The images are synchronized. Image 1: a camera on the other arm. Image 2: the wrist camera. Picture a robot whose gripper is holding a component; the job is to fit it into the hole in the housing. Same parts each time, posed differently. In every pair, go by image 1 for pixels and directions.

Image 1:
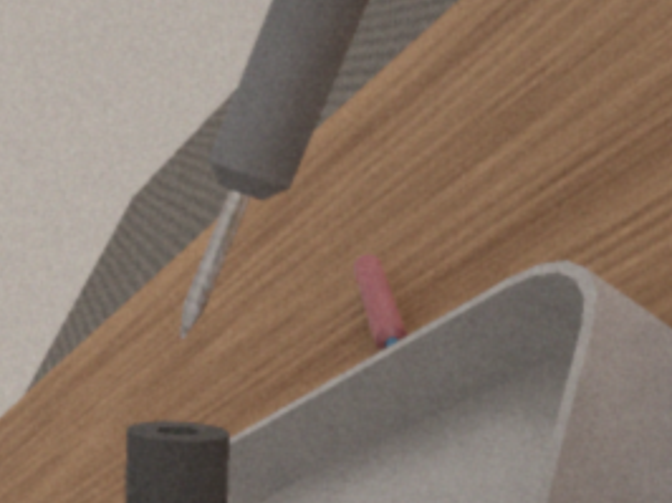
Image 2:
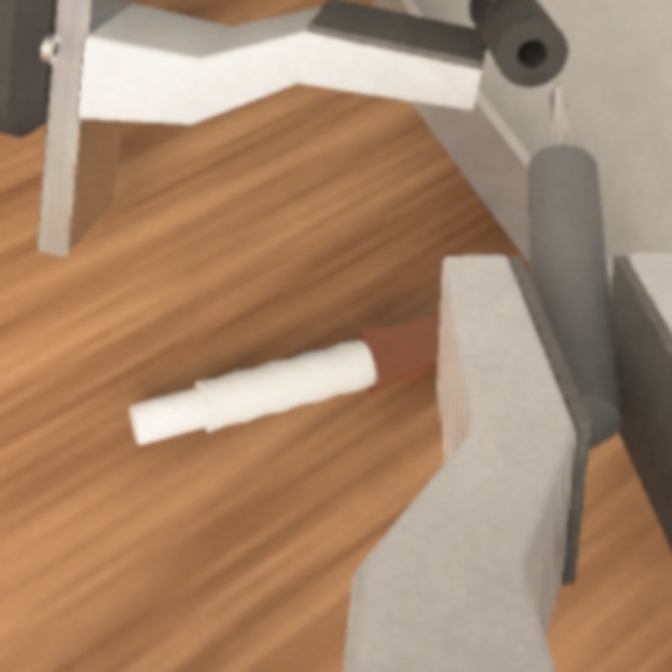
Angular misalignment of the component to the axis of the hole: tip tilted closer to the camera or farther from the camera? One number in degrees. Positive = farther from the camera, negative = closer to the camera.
2
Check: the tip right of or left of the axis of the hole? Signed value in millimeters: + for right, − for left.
0.1
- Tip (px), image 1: (181, 337)
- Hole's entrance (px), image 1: (177, 430)
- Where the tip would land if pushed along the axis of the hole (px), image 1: (178, 427)

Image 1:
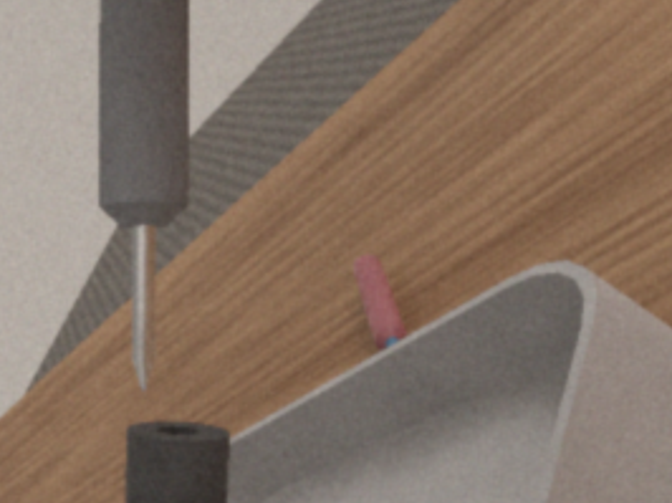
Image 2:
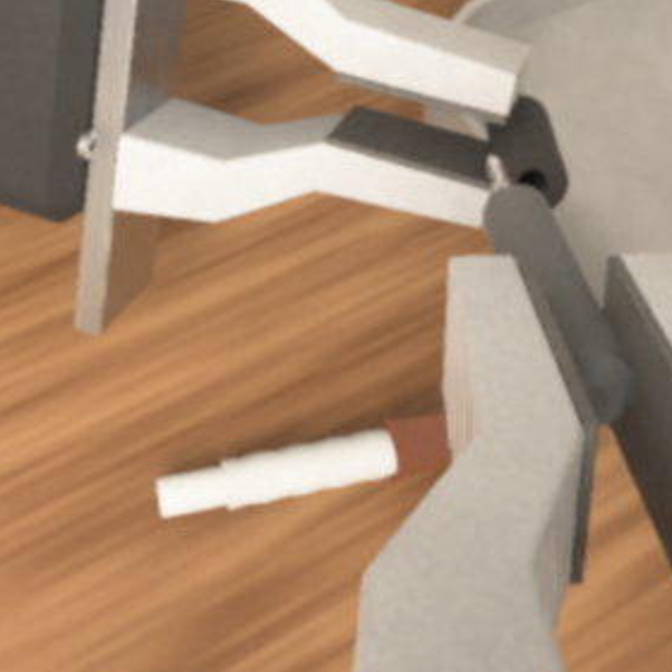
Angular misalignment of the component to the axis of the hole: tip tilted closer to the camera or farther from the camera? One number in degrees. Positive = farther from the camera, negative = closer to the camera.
-6
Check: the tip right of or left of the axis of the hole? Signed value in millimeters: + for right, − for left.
-3.5
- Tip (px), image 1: (143, 390)
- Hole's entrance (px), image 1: (177, 430)
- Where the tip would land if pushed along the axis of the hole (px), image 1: (142, 446)

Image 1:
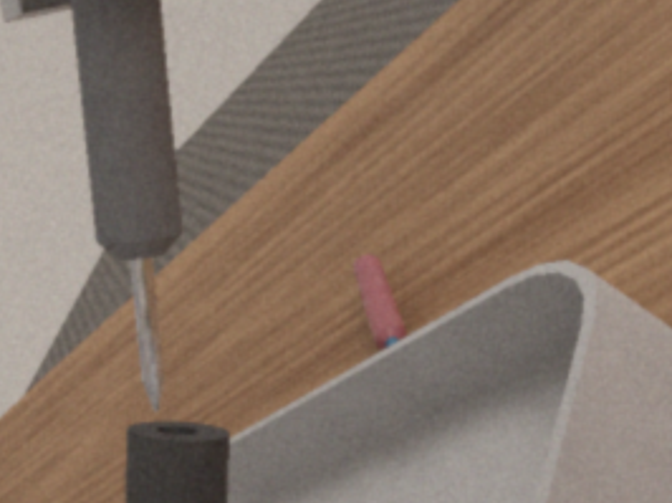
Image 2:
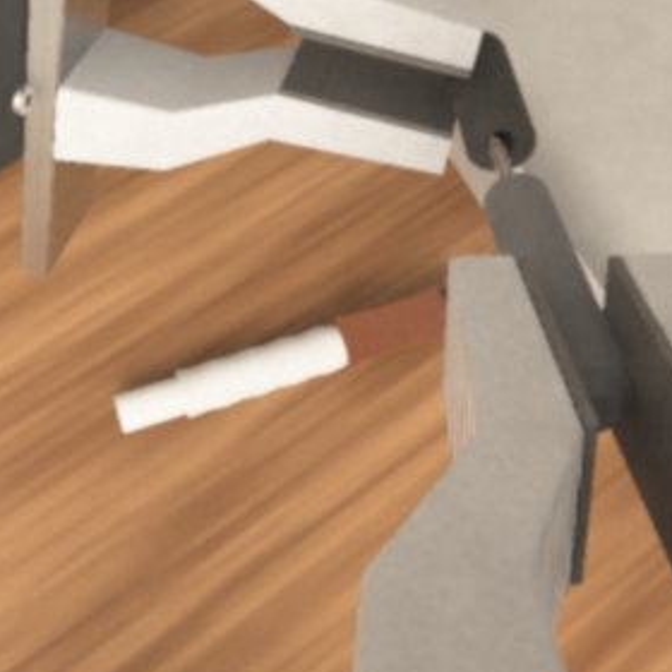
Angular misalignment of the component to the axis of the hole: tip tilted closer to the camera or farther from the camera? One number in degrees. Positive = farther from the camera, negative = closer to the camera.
3
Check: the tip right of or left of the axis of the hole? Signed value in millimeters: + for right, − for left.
-2.2
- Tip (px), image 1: (156, 411)
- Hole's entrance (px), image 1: (177, 430)
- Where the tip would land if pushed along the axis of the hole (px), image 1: (155, 435)

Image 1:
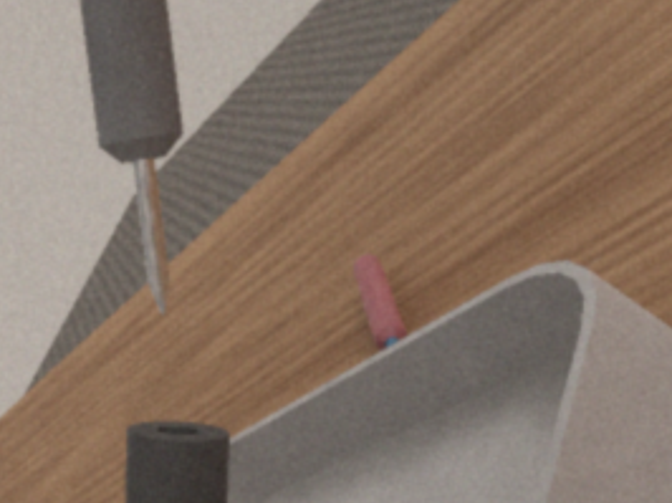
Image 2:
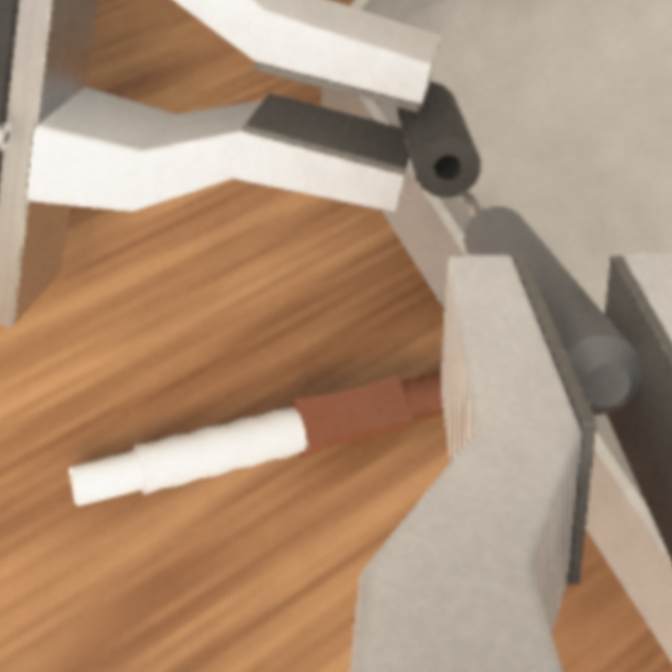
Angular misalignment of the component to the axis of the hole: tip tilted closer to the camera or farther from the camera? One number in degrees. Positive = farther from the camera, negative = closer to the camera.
-1
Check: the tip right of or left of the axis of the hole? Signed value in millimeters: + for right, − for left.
-1.8
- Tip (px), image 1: (163, 314)
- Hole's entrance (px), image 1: (177, 430)
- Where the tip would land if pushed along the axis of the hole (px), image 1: (159, 431)

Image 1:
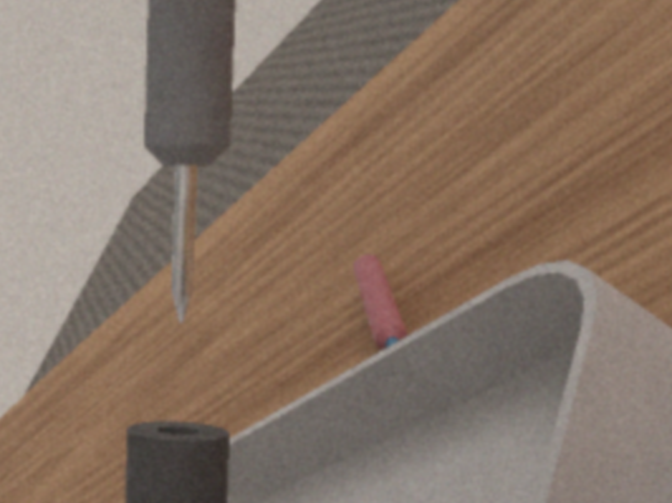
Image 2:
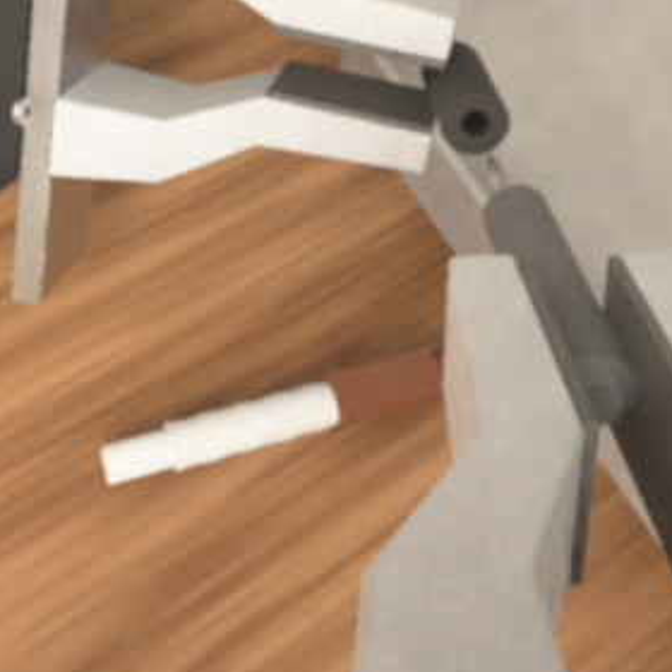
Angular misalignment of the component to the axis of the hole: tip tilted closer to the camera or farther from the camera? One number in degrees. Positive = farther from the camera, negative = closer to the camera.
0
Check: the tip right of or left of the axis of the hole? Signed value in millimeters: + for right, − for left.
0.0
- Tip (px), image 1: (181, 322)
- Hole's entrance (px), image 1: (177, 430)
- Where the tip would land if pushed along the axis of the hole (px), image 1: (177, 430)
